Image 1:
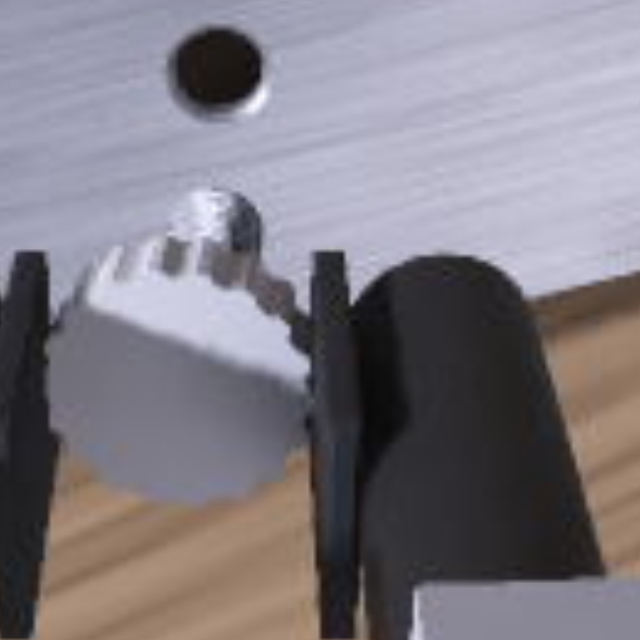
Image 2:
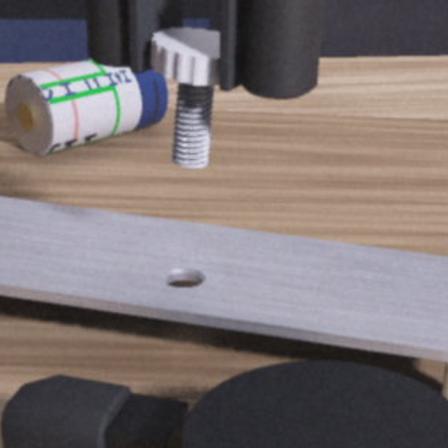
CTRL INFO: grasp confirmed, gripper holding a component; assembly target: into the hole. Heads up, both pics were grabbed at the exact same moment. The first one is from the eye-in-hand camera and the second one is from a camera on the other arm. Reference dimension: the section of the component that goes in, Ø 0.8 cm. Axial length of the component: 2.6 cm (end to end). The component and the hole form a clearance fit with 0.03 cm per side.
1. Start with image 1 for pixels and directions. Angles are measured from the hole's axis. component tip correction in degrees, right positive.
-5.9
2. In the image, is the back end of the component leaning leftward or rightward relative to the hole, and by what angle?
Leftward, 5.9°
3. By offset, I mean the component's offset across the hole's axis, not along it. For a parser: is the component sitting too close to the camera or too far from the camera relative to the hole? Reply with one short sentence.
It is too far from the camera.
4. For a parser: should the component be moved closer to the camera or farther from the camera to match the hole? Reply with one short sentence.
It should be moved closer to the camera.
